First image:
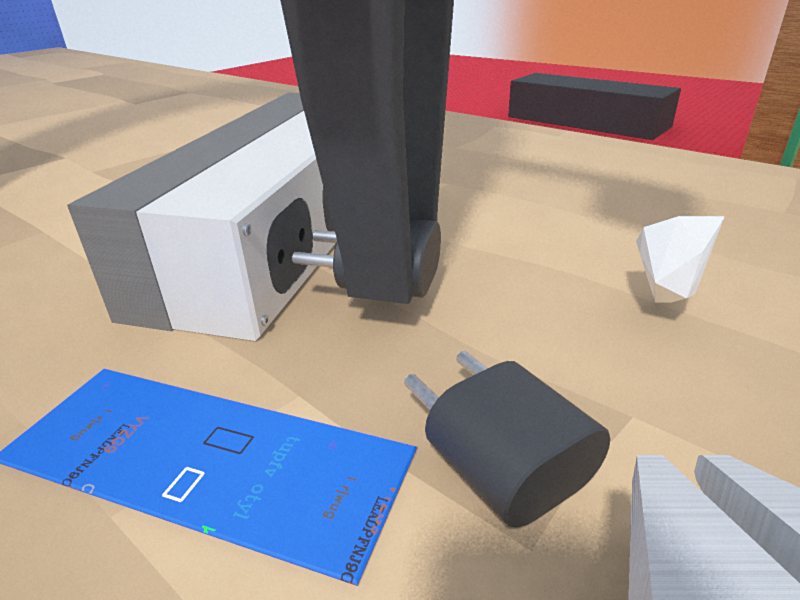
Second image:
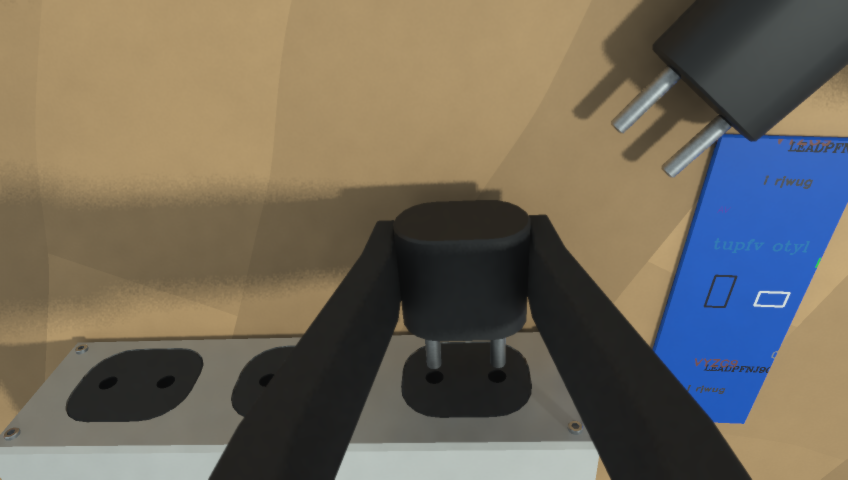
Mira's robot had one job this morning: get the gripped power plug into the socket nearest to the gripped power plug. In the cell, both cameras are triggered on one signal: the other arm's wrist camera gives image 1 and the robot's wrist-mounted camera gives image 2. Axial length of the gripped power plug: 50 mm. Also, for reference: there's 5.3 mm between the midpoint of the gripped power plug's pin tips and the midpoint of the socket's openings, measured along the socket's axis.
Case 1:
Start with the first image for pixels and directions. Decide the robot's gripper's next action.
It's lined up and straight, so guide it straight in.
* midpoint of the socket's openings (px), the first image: [291, 245]
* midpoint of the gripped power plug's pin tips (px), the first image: [304, 246]
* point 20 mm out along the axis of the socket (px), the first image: [340, 250]
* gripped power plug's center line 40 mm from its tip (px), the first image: [405, 256]
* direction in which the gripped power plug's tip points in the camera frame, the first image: [-0.96, -0.11, 0.24]
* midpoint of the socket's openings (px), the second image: [465, 376]
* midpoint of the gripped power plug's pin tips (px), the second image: [466, 364]
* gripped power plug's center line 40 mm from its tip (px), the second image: [462, 251]
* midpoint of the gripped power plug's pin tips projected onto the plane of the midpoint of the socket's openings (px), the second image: [466, 377]
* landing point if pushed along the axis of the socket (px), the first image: [291, 244]
